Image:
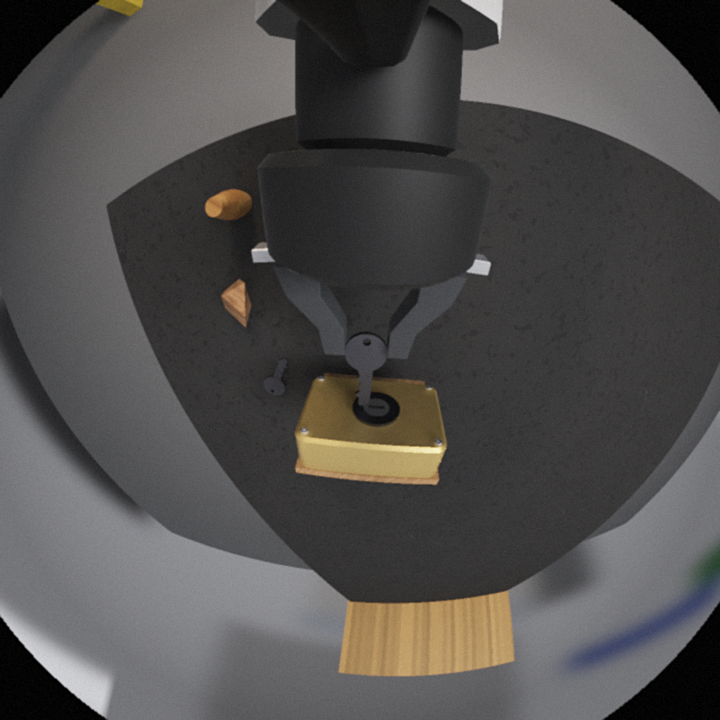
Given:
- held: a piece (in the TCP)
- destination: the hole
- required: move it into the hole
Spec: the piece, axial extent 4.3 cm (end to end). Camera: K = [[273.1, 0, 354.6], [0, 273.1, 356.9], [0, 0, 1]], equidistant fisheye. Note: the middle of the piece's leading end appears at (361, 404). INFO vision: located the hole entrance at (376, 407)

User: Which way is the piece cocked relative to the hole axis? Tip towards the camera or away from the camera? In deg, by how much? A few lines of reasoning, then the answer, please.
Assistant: If it were straight, the piece would be seen about 48° from end-on
It's seen about 51° from end-on
Its rear end leans 51 - 48 = 3° away from the camera, so its tip points towards the camera
Answer: towards, 3°

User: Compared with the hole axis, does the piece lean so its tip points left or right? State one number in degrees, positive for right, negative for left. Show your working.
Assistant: Tip at (361, 404)
30 mm back along its center line: (365, 357)
If it were straight, that would be at (364, 358)
The difference has a component of 1.1 px right
At about 2.03 px/mm, that's 1.1 / 2.03 = 0.5 mm
Its rear end leans asin(0.5 / 30) = 1° that way, so its tip points left
Answer: -1
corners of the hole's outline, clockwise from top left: (368, 404), (384, 406), (384, 409), (368, 408)
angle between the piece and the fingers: 15°
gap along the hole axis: 2.2 mm
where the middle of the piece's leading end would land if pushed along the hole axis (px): (361, 406)
